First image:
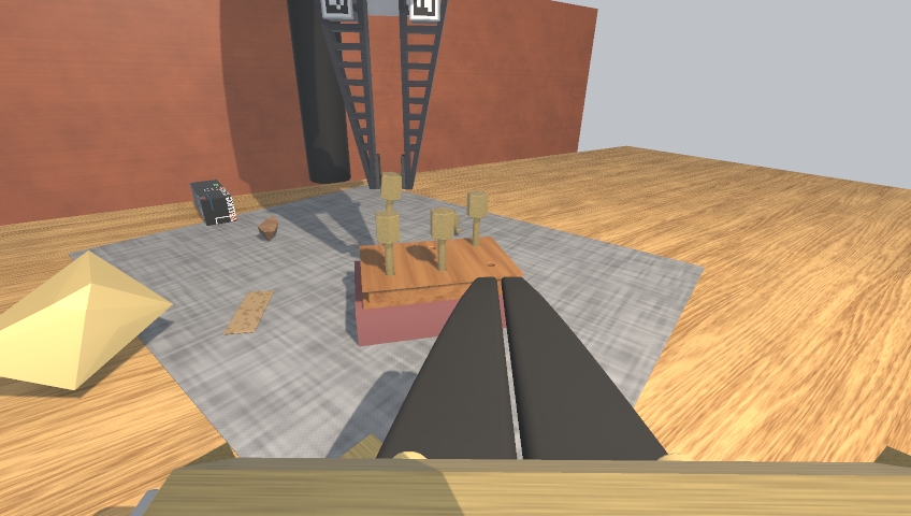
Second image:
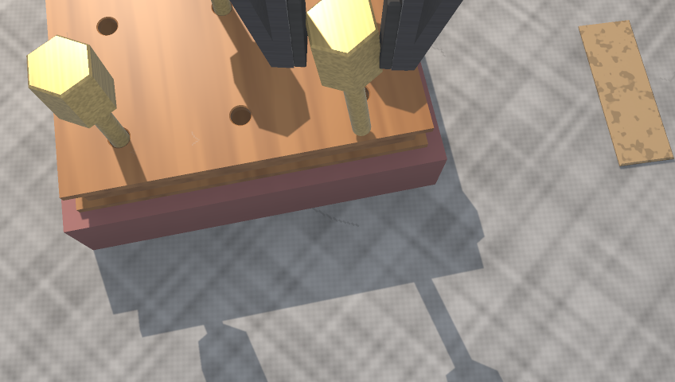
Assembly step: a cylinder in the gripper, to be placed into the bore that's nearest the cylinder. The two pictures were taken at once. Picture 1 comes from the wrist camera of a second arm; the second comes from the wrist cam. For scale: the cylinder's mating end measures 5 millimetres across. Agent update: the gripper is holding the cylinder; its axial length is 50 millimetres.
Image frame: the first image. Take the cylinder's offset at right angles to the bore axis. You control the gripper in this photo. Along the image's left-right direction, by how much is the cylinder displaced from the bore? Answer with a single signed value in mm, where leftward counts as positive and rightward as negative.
-1.1 mm
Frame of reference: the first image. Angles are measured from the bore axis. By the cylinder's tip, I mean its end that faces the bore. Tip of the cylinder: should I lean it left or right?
Right.
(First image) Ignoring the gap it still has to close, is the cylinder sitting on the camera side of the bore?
No
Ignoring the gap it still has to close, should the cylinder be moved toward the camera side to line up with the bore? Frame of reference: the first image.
Yes
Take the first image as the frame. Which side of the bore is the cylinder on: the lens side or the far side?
the far side
